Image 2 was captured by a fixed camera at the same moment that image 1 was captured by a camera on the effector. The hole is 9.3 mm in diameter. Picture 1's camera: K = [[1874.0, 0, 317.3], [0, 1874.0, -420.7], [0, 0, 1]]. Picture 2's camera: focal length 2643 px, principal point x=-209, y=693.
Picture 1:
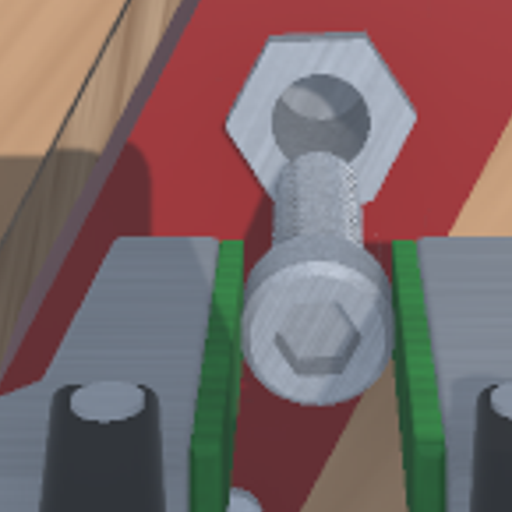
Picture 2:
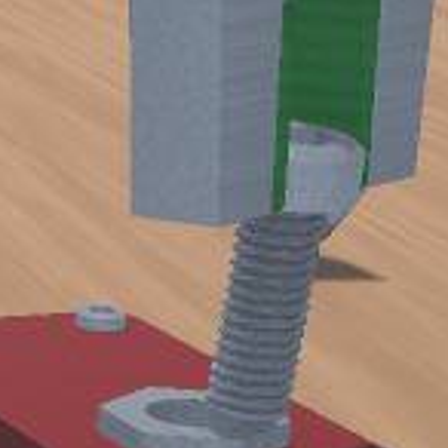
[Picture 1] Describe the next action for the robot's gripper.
Swing the grasped object's back end 5° closer to the camera, pivoting on its tip. Move the grasped object 5.7 mm closer to the camera. Then guide it straight in.
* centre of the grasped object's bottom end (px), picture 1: x=317, y=189
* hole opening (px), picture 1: x=320, y=122
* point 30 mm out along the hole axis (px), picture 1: x=321, y=256
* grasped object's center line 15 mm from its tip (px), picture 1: x=317, y=271
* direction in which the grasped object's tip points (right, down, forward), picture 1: [0.00, -0.14, 0.99]
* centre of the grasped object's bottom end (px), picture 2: x=246, y=408
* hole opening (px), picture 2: x=194, y=413
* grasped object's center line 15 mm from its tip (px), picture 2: x=275, y=251
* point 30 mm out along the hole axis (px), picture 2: x=226, y=91
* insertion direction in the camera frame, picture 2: [-0.04, 0.92, 0.39]
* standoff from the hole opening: 1.8 mm
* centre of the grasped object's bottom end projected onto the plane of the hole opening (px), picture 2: x=244, y=426
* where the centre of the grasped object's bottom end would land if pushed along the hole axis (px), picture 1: x=317, y=181
